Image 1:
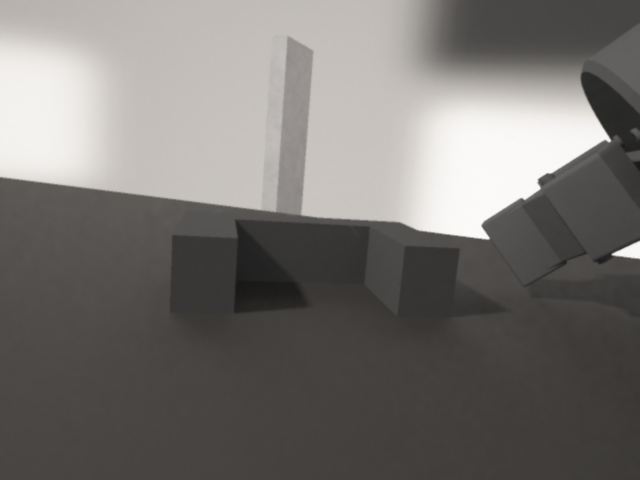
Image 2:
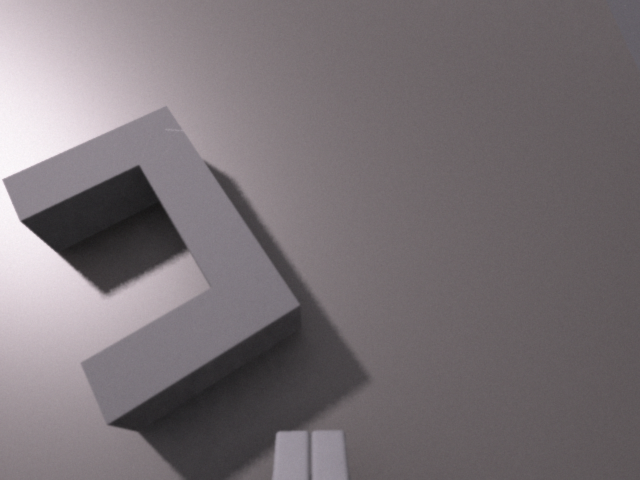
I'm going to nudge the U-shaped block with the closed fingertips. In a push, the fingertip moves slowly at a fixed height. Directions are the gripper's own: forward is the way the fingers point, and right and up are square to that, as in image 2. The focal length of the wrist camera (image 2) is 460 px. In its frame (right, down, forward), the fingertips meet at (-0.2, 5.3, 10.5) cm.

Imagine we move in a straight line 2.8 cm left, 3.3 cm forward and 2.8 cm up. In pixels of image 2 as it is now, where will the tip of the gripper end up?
(205, 295)

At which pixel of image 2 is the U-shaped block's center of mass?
(170, 245)

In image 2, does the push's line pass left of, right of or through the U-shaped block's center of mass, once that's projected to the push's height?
Through it

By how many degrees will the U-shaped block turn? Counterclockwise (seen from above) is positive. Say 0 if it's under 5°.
0
